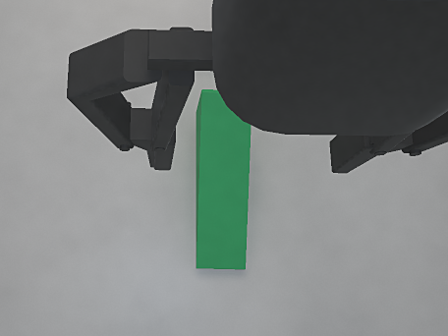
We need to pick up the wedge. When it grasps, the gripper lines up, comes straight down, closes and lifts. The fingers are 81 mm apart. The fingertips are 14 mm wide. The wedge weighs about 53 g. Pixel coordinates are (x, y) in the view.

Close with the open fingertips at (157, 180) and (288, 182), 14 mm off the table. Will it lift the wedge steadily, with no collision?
Yes.
